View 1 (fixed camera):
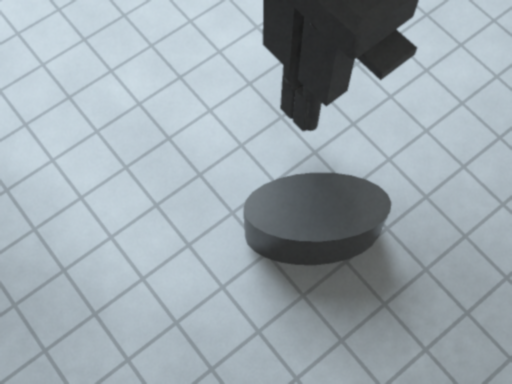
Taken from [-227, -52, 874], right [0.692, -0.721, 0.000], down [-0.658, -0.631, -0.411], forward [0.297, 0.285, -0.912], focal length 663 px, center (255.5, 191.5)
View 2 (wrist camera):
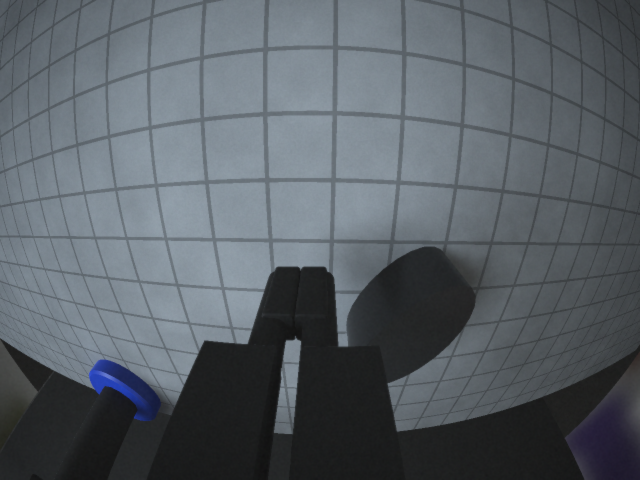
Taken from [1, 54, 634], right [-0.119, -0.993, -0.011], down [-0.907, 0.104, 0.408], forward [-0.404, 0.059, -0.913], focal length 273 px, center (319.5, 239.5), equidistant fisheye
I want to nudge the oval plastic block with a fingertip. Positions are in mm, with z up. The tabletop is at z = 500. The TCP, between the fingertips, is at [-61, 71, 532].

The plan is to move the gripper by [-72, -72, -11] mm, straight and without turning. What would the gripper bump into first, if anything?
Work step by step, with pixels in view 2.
Path of the gripper's tip: [301, 278] to [433, 350]
Height above the table: 32 mm to 21 mm
After 31 mm, a finger hits the oval plastic block at [384, 328].
Answer: The oval plastic block
